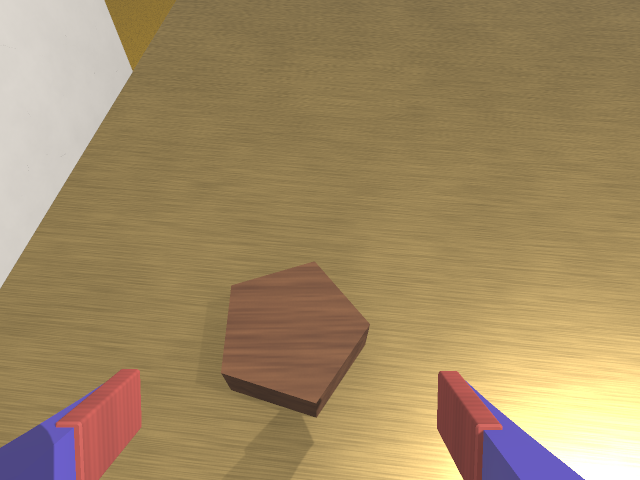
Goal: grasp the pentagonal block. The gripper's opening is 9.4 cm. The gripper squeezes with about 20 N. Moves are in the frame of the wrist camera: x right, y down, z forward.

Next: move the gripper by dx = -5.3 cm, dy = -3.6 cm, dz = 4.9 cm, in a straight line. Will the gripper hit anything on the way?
No
